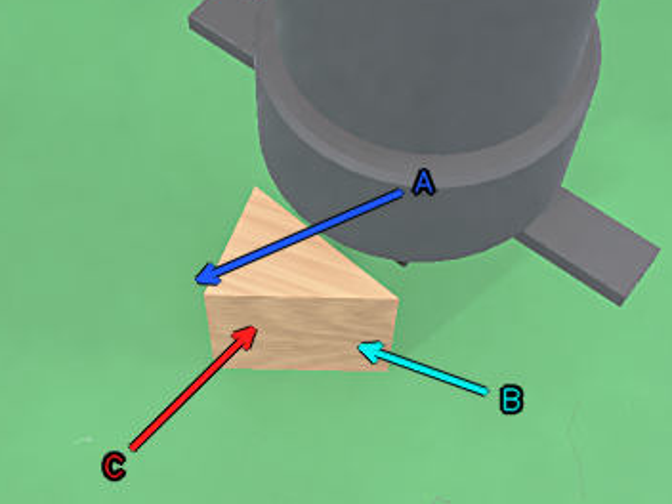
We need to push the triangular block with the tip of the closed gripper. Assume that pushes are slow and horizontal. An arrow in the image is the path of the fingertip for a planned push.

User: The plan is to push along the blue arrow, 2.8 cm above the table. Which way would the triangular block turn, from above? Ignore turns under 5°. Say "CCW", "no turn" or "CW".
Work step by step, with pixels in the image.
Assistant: The push goes from [399, 192] to [199, 279].
In the image, it goes mostly left.
The center of mass is at [286, 299]. Projected to the push's height, it's at [286, 288].
The push's line passes above the center of mass.
Pushing left, above the center of mass, turns it counterclockwise.
Answer: CCW
